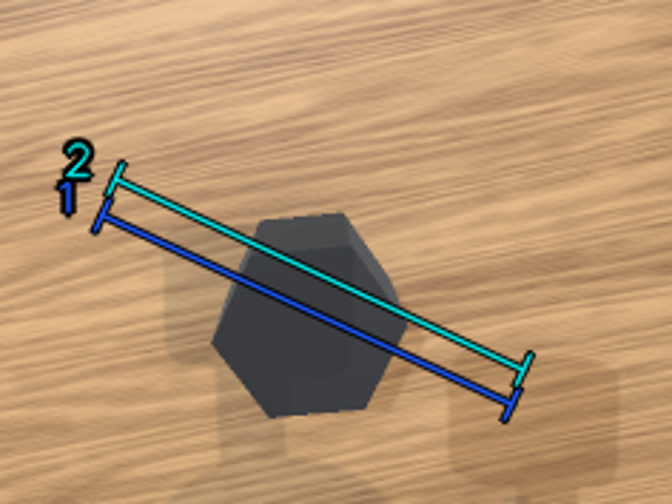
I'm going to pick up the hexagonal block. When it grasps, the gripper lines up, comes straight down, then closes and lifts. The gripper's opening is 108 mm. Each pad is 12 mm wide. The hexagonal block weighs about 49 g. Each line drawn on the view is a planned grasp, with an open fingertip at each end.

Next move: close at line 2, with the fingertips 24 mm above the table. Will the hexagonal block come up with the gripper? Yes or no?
Yes
